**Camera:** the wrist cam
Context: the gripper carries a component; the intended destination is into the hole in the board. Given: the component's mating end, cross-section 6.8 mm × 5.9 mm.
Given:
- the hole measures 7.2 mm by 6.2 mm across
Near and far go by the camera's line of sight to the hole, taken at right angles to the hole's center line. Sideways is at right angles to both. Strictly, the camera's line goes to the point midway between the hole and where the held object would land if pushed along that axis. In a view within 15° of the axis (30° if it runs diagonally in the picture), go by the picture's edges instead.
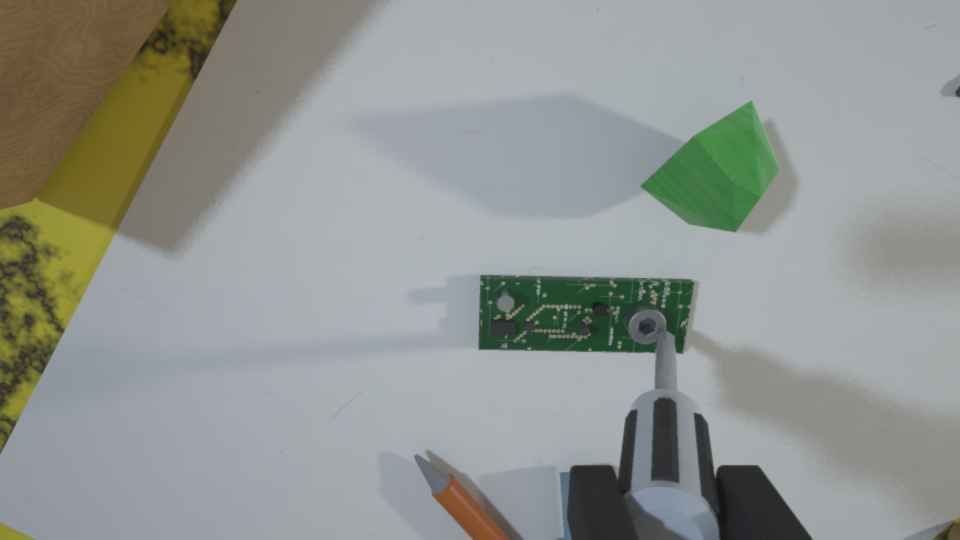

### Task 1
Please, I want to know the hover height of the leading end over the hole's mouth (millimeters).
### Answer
2.4

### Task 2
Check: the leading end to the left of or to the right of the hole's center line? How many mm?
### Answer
2.8 mm right

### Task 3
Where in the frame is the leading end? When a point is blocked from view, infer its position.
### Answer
[665, 338]

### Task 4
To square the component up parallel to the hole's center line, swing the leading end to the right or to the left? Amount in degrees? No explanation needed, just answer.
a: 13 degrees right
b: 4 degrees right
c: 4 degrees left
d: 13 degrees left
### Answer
d

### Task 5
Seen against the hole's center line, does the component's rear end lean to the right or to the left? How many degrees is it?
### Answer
13 degrees left

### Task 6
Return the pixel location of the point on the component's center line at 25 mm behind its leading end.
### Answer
[665, 368]

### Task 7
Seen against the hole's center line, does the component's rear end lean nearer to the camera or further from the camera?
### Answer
nearer

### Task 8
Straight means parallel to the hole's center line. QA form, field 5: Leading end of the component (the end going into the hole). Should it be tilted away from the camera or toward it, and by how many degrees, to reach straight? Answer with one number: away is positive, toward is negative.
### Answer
-13°

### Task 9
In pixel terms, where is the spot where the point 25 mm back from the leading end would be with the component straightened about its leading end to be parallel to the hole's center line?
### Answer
[690, 372]

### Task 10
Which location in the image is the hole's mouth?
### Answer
[647, 327]

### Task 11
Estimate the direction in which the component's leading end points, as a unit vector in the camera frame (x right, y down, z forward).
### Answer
[0.31, -0.28, 0.91]

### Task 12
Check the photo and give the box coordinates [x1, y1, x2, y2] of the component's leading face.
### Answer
[658, 331, 673, 345]

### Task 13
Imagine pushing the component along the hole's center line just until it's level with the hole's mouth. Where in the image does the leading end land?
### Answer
[663, 335]

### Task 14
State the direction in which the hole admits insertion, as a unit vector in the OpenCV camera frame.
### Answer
[0.00, -0.32, 0.95]

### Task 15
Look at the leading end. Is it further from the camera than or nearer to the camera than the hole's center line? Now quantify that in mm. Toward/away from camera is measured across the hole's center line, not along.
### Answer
6.8 mm further

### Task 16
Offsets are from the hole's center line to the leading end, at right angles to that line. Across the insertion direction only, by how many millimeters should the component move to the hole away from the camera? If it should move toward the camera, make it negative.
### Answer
-6.8 mm

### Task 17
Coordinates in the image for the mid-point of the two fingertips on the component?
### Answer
[661, 492]
